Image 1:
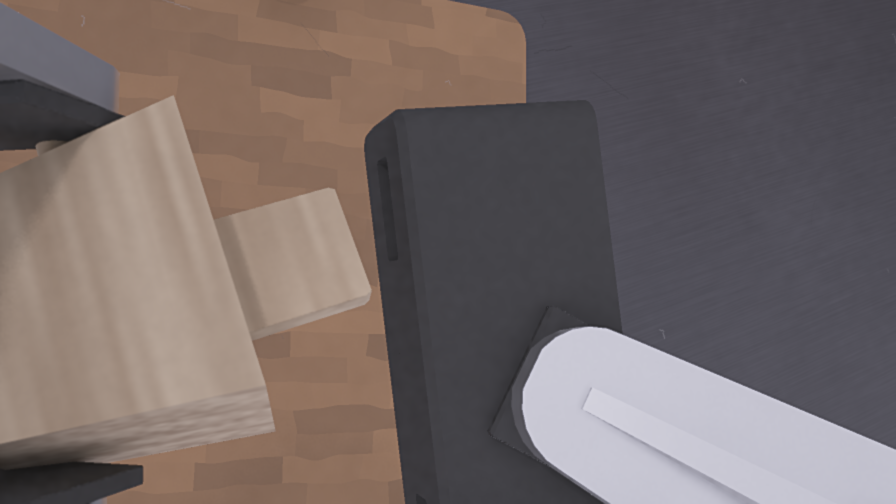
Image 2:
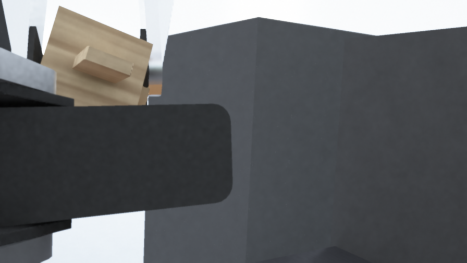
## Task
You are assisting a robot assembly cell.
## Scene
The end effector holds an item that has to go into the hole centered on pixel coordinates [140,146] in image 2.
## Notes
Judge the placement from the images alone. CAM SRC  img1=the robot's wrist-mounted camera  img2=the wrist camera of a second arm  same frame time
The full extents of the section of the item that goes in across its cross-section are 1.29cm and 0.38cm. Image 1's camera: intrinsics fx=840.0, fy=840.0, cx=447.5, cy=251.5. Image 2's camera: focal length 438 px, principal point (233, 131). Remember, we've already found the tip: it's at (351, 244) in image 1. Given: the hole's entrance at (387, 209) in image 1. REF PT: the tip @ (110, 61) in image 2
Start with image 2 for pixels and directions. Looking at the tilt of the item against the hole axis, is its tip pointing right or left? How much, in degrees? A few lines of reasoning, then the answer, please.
Tip at (110, 61)
30 mm back along its center line: (82, 79)
If it were straight, that would be at (99, 72)
The difference has a component of 17.3 px left
At about 3.23 px/mm, that's 17.3 / 3.23 = 5.4 mm
Its back end leans asin(5.4 / 30) = 10° that way, so its tip points right
=> Right, 10°
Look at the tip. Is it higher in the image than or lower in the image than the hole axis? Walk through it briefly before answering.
Tip at (110, 61), hole at (140, 146)
Gap along the axis ≈ 10.9 mm
Pushed straight in, it lands at (115, 55)
Its miss has a component of 90.6 px up in the image
Scale that way ≈ 4.1 px/mm
Offset = 90.6 / 4.1 = 22.1 mm
=> Higher
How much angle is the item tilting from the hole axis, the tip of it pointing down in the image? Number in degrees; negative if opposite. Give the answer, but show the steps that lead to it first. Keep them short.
Tip at (110, 61)
30 mm back along its center line: (82, 79)
If it were straight, that would be at (99, 72)
The difference has a component of 7.6 px down in the image
At about 3.09 px/mm, that's 7.6 / 3.09 = 2.5 mm
Its back end leans asin(2.5 / 30) = 5° that way, so its tip points up in the image
=> -5
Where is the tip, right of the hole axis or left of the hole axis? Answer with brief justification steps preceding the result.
Tip at (110, 61), hole at (140, 146)
Gap along the axis ≈ 10.9 mm
Pushed straight in, it lands at (115, 55)
Its miss has a component of 24.3 px left
Scale that way ≈ 4.15 px/mm
Offset = 24.3 / 4.15 = 5.9 mm
=> Left
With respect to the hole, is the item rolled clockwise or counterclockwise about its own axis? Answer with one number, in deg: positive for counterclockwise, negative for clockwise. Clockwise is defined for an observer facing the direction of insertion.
+18
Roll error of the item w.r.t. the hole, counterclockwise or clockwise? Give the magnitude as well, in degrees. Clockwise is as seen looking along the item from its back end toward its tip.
Counterclockwise, 18°
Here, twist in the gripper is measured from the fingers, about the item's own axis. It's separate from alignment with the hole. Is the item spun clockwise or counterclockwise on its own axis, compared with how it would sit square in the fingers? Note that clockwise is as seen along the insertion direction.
Counterclockwise
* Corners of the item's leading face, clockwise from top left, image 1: (334, 188), (371, 290), (369, 300), (333, 201)
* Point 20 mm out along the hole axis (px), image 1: (240, 223)
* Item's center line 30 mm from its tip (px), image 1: (66, 330)
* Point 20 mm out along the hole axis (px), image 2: (127, 142)
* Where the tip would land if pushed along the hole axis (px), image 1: (445, 234)
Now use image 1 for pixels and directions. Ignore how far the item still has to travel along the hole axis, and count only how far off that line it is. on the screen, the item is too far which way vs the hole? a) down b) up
a
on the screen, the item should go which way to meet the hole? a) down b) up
b
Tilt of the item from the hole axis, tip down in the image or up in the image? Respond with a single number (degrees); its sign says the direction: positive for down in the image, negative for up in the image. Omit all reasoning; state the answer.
-11
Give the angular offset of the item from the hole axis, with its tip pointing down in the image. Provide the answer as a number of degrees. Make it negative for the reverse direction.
-11
